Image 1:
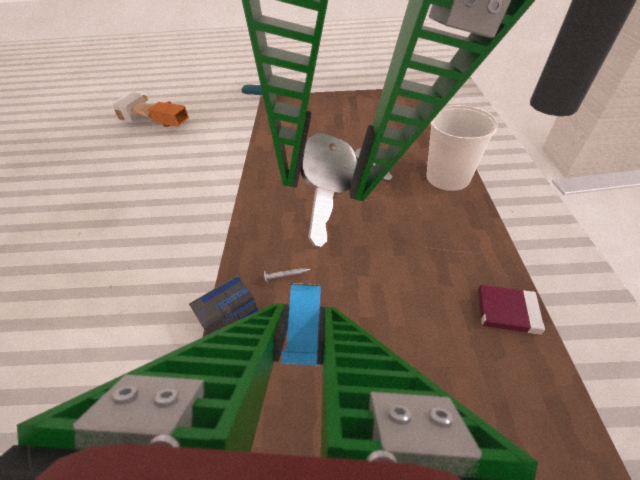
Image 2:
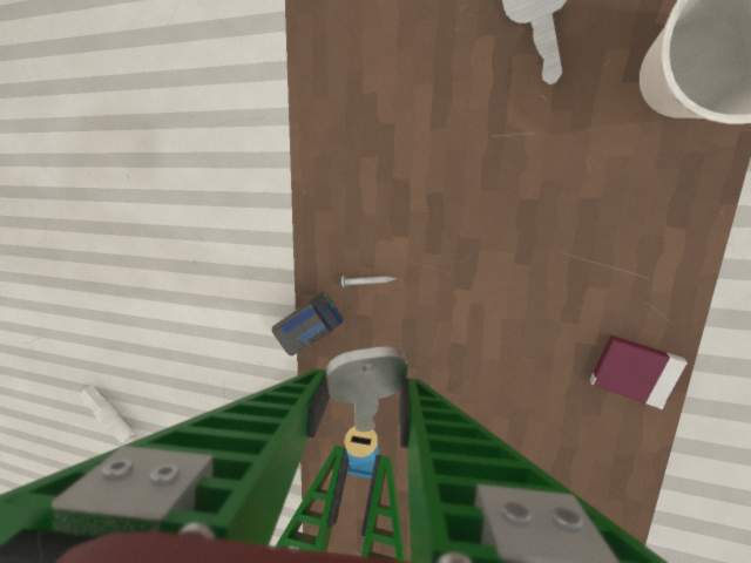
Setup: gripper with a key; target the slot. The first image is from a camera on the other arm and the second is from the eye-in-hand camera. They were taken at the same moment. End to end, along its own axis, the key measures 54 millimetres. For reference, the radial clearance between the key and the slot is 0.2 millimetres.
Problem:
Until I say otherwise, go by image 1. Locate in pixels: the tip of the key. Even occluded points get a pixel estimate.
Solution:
[317, 246]
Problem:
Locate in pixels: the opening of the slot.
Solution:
[305, 285]
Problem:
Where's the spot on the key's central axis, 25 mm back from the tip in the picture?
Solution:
[324, 194]
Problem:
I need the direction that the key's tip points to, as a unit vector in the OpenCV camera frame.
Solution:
[-0.14, 0.96, -0.25]
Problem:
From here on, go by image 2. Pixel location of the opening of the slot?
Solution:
[361, 440]
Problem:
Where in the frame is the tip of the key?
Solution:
[365, 428]
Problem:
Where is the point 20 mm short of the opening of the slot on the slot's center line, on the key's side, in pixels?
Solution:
[357, 420]
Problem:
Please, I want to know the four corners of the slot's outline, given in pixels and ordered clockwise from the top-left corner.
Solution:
[351, 435], [371, 439], [370, 445], [350, 442]
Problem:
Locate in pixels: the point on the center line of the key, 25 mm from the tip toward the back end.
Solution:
[366, 398]
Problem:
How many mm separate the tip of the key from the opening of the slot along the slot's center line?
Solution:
17.3 mm
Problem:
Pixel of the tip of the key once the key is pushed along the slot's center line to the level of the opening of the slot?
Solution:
[368, 446]
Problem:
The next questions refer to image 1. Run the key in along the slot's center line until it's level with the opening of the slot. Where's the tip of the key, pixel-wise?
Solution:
[315, 285]
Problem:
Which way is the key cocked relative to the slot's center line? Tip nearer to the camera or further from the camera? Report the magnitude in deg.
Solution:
nearer, 1.2°
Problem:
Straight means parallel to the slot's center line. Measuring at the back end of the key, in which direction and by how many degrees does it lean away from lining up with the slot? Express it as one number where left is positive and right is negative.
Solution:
-4.7°
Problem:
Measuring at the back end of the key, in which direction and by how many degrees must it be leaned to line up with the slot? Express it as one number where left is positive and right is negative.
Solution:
+4.7°
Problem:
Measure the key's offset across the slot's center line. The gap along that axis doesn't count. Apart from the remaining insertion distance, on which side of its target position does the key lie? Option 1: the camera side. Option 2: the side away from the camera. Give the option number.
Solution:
1
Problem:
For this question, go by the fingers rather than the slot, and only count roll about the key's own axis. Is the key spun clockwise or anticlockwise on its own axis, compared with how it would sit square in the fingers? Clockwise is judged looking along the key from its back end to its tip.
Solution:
anticlockwise
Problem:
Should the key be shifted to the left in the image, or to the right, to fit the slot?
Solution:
It should be shifted to the left.
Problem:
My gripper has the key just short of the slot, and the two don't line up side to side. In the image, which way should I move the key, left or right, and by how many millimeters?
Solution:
Left, 4.0 mm
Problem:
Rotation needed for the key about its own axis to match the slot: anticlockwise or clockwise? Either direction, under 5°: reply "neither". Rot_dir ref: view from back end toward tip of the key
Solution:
clockwise
